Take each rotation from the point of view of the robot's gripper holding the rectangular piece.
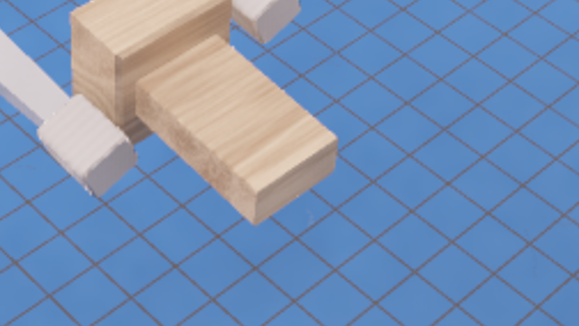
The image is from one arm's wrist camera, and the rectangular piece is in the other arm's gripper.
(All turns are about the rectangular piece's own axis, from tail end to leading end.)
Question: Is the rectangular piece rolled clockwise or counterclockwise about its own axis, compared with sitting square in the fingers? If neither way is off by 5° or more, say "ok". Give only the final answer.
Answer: counterclockwise
